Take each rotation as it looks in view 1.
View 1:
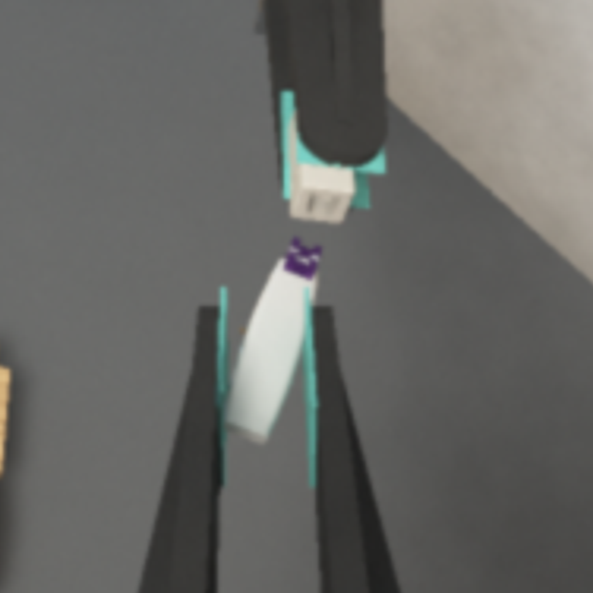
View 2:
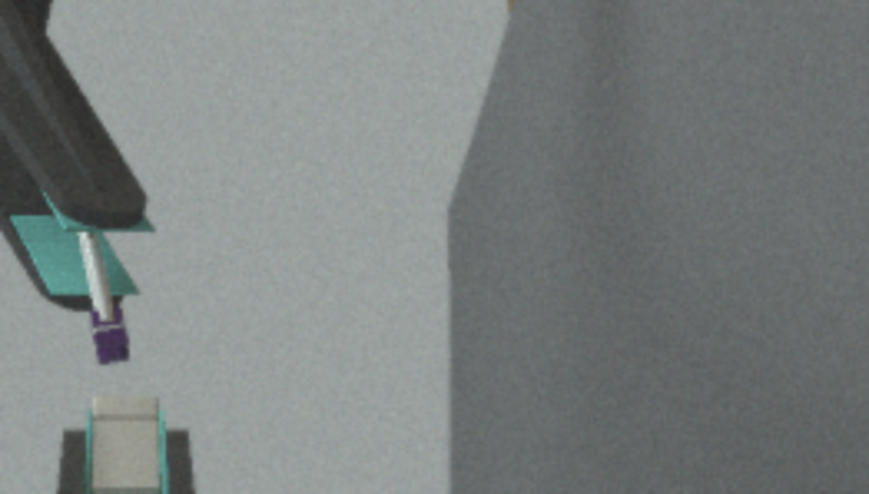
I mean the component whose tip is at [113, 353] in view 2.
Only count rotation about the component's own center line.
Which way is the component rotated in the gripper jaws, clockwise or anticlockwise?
clockwise
